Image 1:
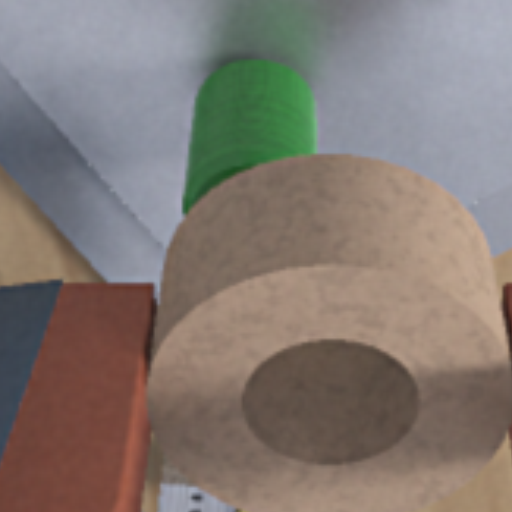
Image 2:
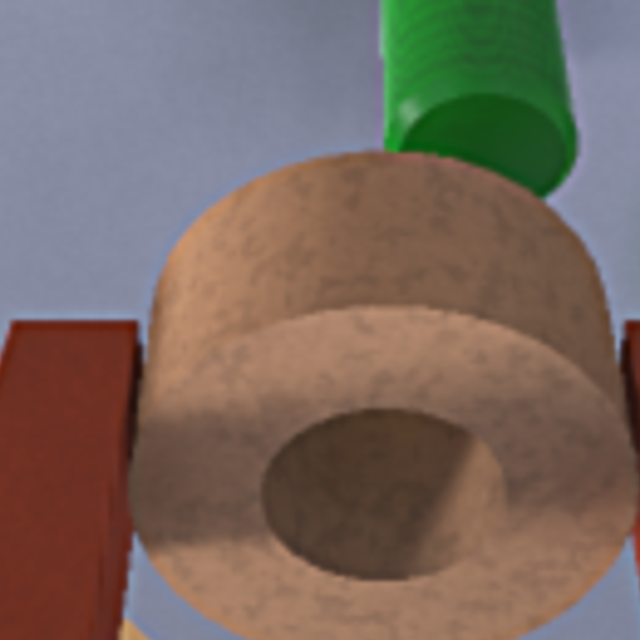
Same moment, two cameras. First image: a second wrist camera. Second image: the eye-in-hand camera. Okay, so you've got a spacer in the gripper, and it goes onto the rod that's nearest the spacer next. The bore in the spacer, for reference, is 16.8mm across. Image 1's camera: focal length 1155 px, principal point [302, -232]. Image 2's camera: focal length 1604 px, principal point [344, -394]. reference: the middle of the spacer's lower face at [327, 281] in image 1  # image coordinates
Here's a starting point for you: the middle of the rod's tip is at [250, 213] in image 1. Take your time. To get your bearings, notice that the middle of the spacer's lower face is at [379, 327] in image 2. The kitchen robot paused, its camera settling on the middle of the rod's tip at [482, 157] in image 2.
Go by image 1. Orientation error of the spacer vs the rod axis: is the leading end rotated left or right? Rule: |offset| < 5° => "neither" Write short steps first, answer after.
Leading end at [327, 281]
10 mm back along its center line: [329, 363]
If it were straight, that would be at [330, 360]
The difference has a component of 1.0 px left
At about 10.24 px/mm, that's 1.0 / 10.24 = 0.1 mm
Its tail end leans asin(0.1 / 10) = 1° that way, so its leading end points right
Final answer: neither
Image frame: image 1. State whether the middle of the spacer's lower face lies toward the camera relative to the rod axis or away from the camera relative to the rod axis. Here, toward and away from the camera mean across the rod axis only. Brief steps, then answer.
Image 1: leading end at [327, 281], rod at [250, 213]
Image 2: leading end at [379, 327], rod at [482, 157]
Let g be the gap along the axis, d the offset away from image 1's camera, and s the offset to the right in image 1
s ≈ 8.7 mm
In image 1 it looks 6.5 mm out along the axis: 0.66 g + 0.75 d - 0.03 s = 6.5
In image 2 it looks 11.6 mm out along the axis: 0.71 g - 0.7 d - 0.08 s = 11.6
Solving: g = 14.0 mm, d = -3.3 mm
Final answer: Toward
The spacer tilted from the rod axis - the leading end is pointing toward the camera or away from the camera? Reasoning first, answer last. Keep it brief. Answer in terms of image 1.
Leading end at [327, 281]
10 mm back along its center line: [329, 363]
If it were straight, that would be at [330, 360]
The difference has a component of 3.6 px away from the camera
At about 7.76 px/mm, that's 3.6 / 7.76 = 0.5 mm
Its tail end leans asin(0.5 / 10) = 3° that way, so its leading end points toward the camera
Final answer: Toward
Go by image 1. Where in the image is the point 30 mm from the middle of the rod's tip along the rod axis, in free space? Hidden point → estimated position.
[240, 440]
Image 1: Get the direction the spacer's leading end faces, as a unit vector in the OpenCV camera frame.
[0.00, -0.39, 0.92]
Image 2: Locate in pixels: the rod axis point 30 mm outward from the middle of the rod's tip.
[512, 494]
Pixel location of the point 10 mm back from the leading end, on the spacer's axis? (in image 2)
[382, 441]
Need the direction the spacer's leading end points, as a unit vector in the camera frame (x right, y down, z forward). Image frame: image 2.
[0.00, -0.39, 0.92]
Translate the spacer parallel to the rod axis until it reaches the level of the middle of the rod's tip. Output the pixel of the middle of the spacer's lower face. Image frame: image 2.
[377, 187]
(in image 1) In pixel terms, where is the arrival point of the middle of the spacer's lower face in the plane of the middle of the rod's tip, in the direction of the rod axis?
[324, 189]
